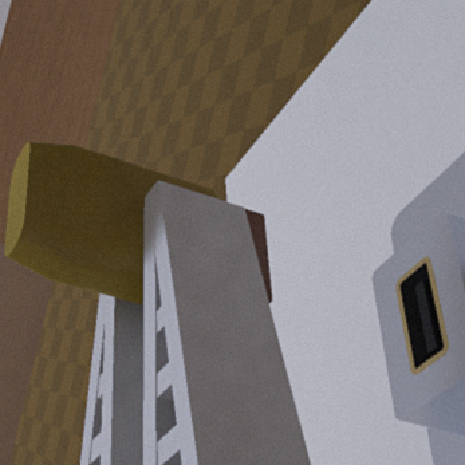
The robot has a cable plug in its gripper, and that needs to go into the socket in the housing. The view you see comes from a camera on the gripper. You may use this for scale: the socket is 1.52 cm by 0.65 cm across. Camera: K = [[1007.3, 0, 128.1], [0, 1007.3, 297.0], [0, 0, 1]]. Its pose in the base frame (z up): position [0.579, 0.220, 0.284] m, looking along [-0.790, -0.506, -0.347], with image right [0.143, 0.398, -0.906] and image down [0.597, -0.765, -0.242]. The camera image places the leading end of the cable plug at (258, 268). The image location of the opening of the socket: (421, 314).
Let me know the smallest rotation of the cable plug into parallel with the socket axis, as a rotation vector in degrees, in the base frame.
[0, 0, 0]

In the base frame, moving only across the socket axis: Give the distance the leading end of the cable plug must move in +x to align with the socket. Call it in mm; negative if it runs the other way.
0

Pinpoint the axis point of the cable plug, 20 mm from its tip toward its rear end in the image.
(125, 229)

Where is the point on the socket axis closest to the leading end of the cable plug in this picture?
(258, 267)

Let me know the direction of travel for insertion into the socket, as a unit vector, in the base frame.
[0.00, 0.00, -1.00]

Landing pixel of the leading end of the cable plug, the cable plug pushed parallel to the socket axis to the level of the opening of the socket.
(421, 316)

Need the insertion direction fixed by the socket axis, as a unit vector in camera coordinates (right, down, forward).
[0.91, 0.24, 0.35]

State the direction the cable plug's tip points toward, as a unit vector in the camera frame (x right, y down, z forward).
[0.91, 0.24, 0.35]

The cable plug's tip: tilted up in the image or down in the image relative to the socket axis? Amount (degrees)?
0.1° up

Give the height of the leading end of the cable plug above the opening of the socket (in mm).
28

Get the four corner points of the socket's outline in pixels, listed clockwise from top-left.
(399, 284), (426, 261), (444, 348), (415, 369)

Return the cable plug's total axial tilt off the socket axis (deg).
0.1
